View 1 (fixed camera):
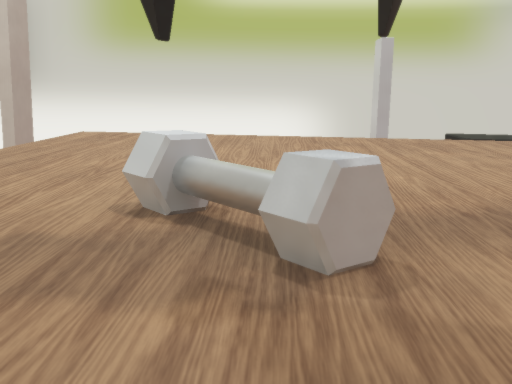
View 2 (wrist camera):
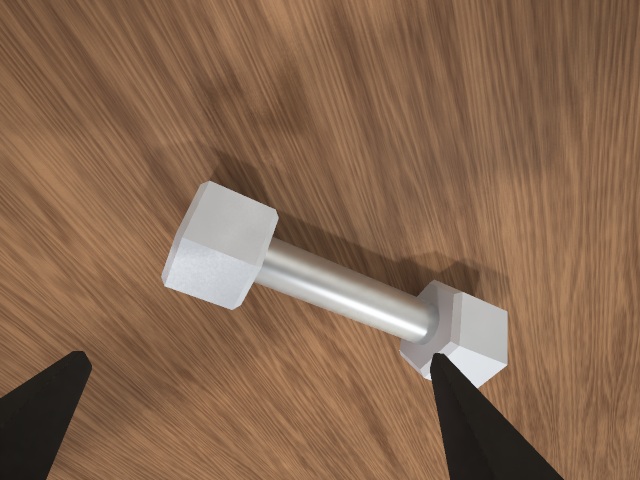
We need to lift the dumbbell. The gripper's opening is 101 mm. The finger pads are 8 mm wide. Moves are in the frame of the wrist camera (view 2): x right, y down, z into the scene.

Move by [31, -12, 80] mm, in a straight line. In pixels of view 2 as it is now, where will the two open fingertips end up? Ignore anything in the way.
[247, 284] and [445, 285]

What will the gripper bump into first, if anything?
The dumbbell

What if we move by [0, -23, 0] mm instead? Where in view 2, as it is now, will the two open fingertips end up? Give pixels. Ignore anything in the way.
[88, 281] and [431, 283]

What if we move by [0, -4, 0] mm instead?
[88, 345] and [431, 347]
